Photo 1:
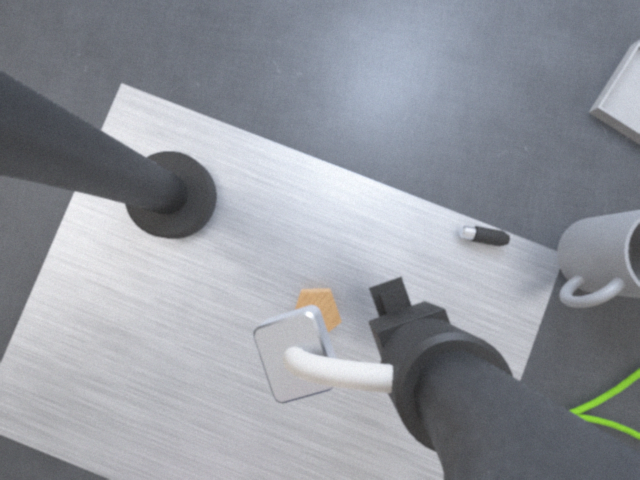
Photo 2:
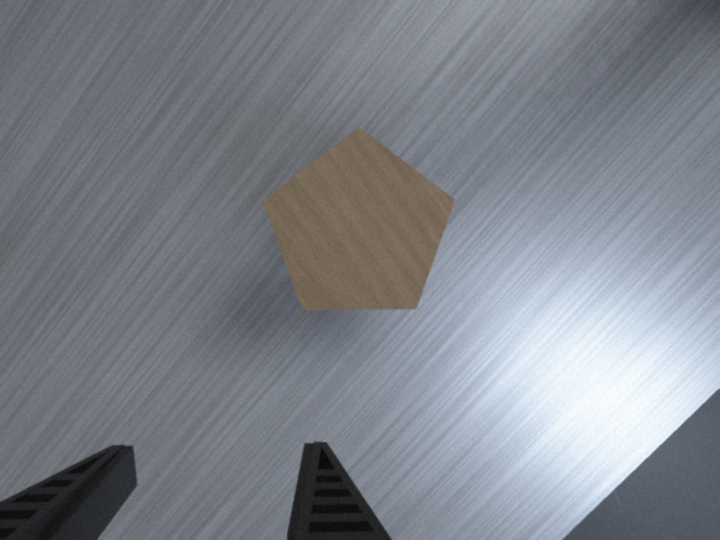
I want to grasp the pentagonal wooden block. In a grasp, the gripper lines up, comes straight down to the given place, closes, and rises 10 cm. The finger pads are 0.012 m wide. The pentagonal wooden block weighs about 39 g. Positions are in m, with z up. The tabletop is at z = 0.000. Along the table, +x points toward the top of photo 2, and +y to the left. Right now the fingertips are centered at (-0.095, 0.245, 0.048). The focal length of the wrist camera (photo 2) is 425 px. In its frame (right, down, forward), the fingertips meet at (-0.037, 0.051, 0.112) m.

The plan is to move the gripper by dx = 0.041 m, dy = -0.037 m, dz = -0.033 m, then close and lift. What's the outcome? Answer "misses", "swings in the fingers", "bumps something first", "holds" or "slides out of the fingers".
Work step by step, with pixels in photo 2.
Open fingertips: (290, 284) and (426, 283)
Their height above the table: 0.015 m
Way in: clear.
The fingers overlap it by 0.029 m from their tips.
Width at the pads: 0.032 m
Once gripped, the pads press on it about 20° from head-on.
Weight: about 39 g
Center of mass: (358, 225), 0.019 m horizontally from the middle of where it's gripped
The pads can hold that.
Answer: holds

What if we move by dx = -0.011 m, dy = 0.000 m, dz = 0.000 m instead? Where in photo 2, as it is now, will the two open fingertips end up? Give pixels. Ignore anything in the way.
(139, 500) and (305, 497)

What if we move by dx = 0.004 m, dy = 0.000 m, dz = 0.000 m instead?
(135, 451) and (304, 449)

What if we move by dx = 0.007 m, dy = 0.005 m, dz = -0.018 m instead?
(147, 407) and (293, 405)

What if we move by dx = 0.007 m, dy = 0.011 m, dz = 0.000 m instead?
(89, 440) and (260, 437)

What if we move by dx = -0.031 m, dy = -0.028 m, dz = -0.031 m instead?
(271, 488) and (397, 486)

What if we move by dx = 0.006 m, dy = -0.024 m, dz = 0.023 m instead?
(195, 507) and (407, 504)
